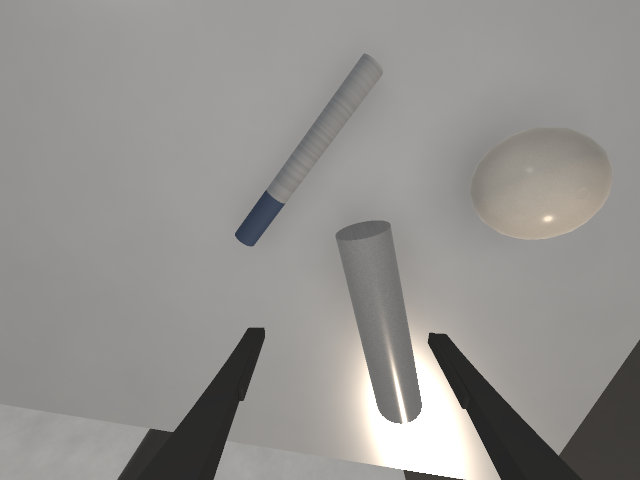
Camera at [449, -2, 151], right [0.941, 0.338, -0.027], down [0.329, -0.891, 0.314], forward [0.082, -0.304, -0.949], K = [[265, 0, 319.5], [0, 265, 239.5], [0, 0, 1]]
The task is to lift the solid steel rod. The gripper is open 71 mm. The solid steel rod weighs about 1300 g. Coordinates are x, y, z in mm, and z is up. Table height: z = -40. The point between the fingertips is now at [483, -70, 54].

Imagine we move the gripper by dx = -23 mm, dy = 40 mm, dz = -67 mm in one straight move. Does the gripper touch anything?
No
